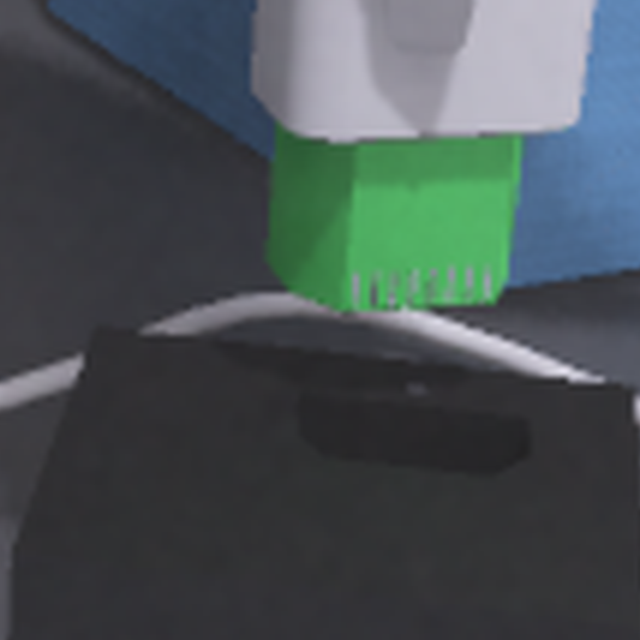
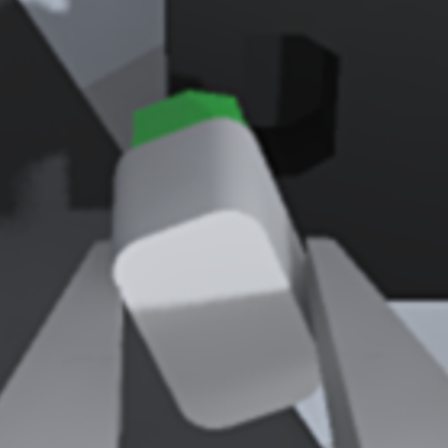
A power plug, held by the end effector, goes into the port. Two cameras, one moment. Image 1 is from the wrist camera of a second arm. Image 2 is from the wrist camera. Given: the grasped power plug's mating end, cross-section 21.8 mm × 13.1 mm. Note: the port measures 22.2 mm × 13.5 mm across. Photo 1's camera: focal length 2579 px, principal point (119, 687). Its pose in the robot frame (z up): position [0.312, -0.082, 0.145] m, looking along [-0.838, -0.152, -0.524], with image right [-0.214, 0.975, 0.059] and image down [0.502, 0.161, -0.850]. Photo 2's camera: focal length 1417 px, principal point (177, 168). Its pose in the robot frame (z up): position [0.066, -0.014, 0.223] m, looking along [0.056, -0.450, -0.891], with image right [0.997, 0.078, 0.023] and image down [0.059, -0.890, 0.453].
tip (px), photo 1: (395, 282)
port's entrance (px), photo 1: (411, 435)
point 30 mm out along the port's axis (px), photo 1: (451, 126)
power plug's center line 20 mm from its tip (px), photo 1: (416, 77)
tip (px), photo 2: (209, 160)
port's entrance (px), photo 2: (289, 107)
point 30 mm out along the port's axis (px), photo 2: (312, 209)
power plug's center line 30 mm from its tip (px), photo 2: (218, 280)
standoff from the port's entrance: 10 mm
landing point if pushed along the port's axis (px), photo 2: (206, 128)
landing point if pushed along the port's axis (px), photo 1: (383, 379)

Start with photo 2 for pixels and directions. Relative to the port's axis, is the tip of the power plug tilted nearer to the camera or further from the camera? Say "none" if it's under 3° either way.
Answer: none

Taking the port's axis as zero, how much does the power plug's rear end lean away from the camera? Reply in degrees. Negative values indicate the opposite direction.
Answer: +1

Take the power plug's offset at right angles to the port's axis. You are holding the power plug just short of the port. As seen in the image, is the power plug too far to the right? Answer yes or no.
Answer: No

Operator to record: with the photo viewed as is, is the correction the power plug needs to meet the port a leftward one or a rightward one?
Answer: Rightward

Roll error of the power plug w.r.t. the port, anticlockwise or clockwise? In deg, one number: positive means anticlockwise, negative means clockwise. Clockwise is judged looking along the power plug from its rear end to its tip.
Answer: +23

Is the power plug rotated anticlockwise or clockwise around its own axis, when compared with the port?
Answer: anticlockwise

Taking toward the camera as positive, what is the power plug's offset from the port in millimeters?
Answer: -1 mm

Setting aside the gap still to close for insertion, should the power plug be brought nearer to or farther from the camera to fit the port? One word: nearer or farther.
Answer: nearer

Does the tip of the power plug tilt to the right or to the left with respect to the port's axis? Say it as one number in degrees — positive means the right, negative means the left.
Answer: +1
